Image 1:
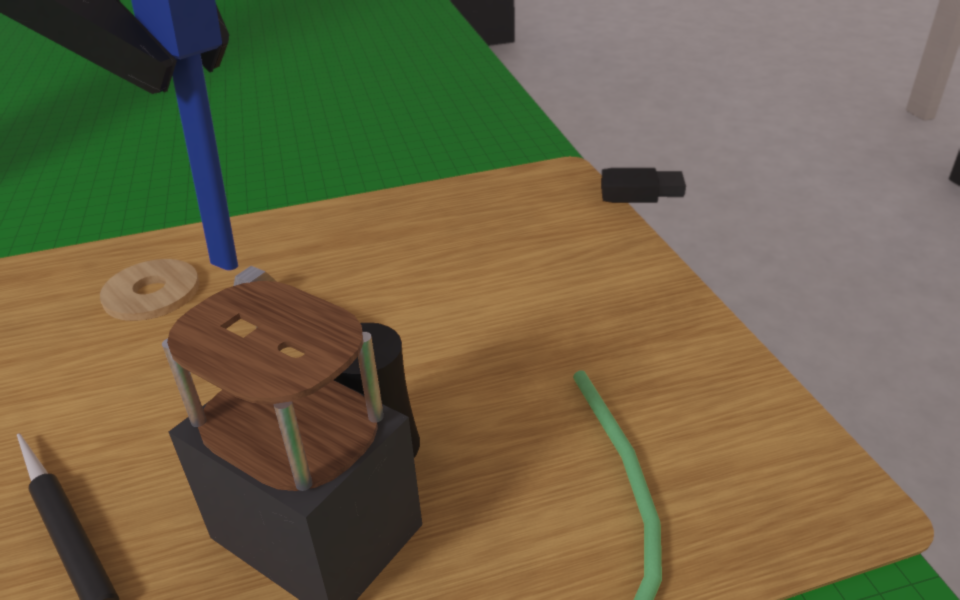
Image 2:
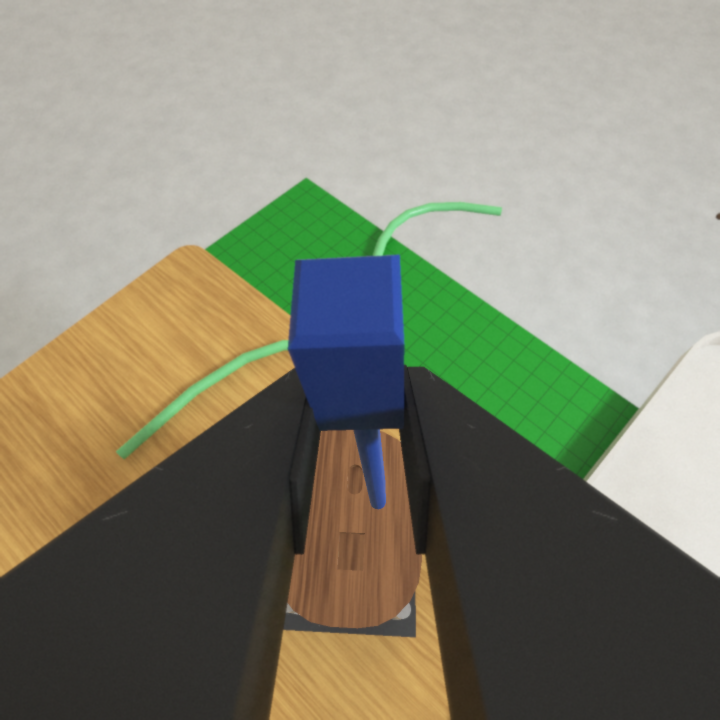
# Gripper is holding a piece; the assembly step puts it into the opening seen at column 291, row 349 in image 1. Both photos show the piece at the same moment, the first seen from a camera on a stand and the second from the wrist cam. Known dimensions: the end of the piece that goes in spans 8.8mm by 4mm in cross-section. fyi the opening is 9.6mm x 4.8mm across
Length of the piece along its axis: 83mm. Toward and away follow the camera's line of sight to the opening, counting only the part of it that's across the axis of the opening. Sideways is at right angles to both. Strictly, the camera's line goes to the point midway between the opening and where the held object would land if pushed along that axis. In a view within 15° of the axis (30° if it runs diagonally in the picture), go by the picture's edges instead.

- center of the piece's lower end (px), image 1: (224,263)
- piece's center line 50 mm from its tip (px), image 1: (189,81)
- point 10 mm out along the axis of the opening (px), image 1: (285,322)
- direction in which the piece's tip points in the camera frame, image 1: [-0.02, 0.83, 0.56]
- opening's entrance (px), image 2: (355,479)
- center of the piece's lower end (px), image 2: (377,491)
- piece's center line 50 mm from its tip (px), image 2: (365,413)
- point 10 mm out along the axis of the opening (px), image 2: (354,470)
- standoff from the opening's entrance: 30 mm
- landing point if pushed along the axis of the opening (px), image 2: (374,515)
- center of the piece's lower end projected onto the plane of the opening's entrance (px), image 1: (248,349)
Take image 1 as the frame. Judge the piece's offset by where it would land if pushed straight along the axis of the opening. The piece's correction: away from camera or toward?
Toward the camera.
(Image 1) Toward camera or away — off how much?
5 mm away from the camera.
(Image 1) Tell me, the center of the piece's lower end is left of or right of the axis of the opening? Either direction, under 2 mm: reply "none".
left
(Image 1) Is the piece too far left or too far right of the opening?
left
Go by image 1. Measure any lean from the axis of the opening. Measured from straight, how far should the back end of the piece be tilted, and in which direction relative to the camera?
2°, toward the camera
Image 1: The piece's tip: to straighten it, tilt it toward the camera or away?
Away, by 2°.
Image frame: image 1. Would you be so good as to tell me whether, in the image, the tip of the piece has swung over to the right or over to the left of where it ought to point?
It has swung 4° over to the left.
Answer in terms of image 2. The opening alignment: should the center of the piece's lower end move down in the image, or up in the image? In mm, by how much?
up, 11 mm
